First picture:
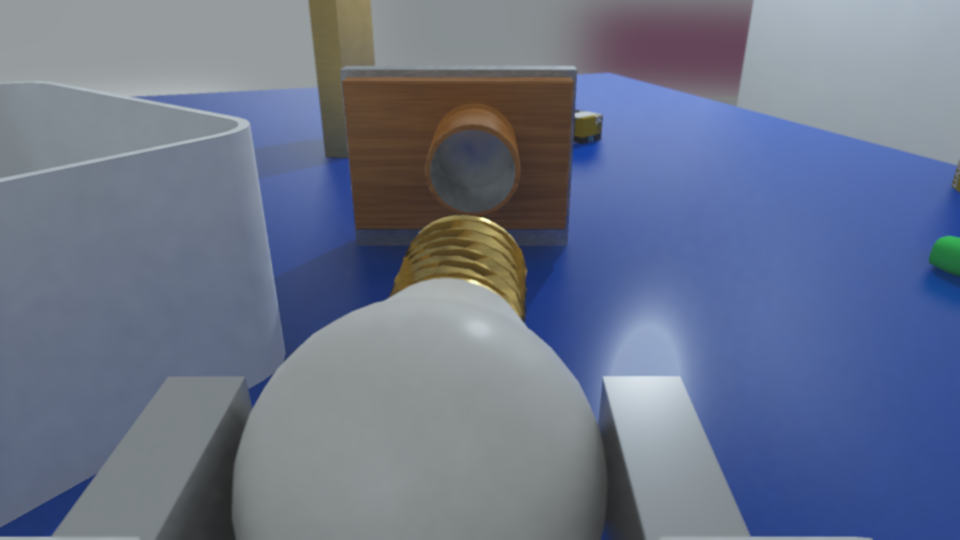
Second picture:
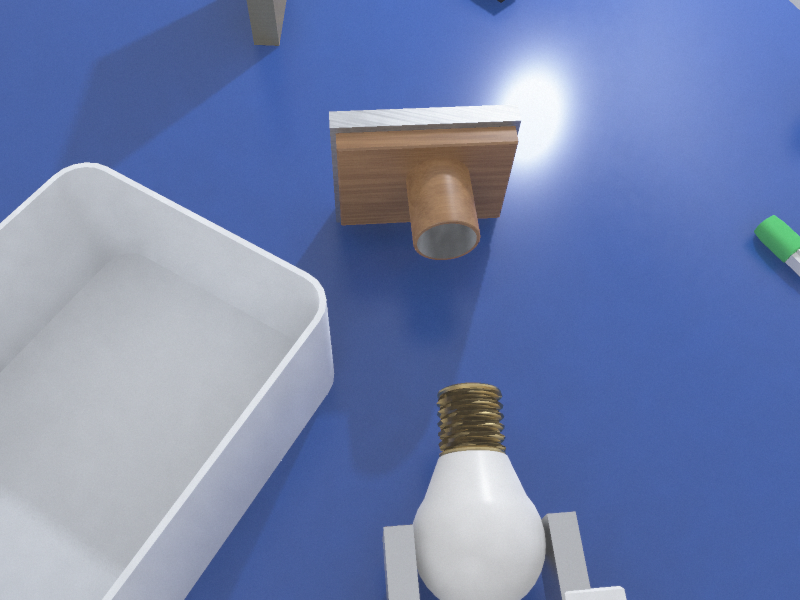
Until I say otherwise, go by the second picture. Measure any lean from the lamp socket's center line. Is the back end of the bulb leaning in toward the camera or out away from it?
away
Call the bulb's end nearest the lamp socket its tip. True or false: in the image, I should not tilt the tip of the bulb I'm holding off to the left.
False
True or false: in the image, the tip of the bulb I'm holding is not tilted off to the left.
True
